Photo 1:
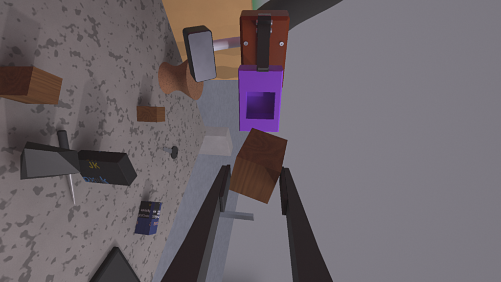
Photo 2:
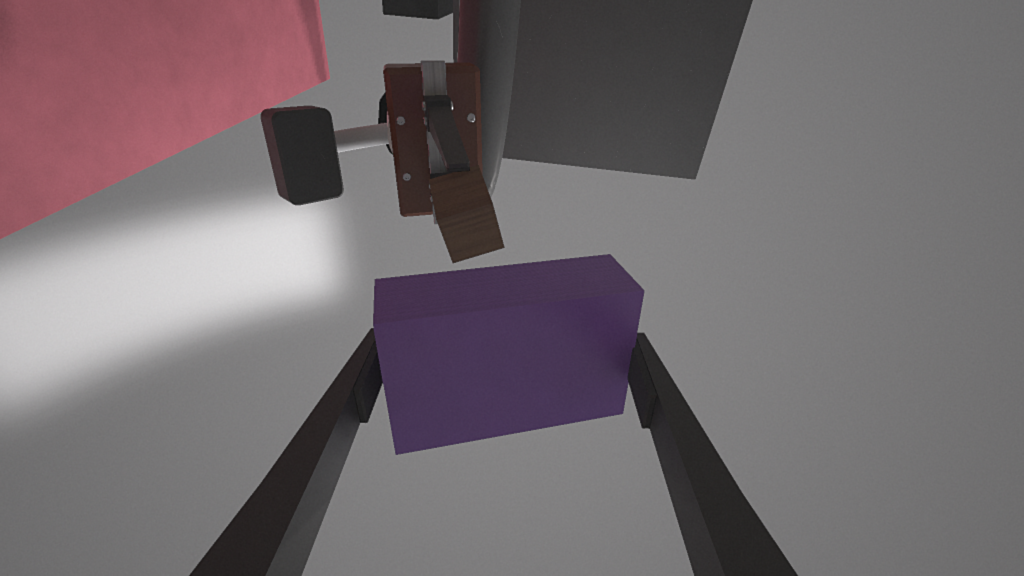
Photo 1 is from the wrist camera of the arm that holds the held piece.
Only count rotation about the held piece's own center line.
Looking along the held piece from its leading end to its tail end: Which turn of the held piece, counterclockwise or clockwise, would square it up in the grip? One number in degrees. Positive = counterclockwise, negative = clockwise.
-14.2
